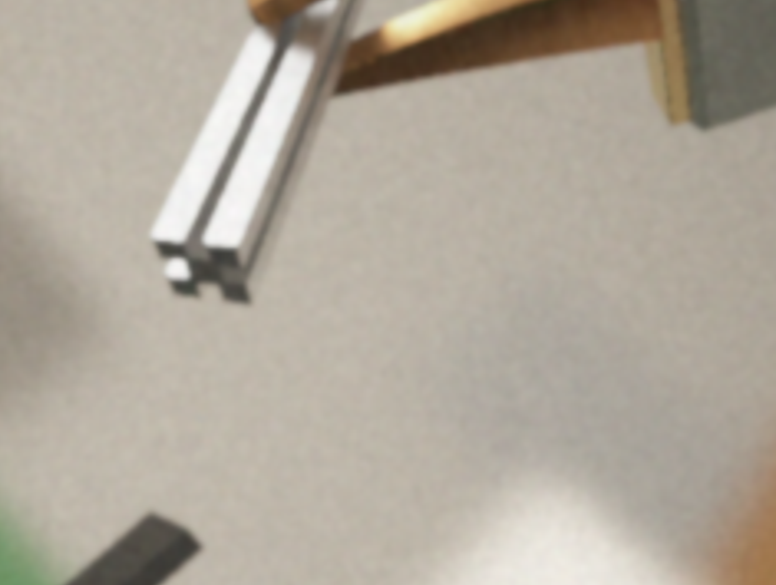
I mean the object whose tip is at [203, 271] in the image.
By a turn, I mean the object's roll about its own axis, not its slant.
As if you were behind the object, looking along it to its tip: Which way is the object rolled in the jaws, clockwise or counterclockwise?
counterclockwise
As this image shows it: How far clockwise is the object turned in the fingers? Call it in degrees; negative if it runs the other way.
13
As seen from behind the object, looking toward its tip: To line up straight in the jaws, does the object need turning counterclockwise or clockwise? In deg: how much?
13 degrees clockwise
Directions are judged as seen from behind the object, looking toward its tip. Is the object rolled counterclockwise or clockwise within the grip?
counterclockwise
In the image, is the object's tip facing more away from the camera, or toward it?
toward
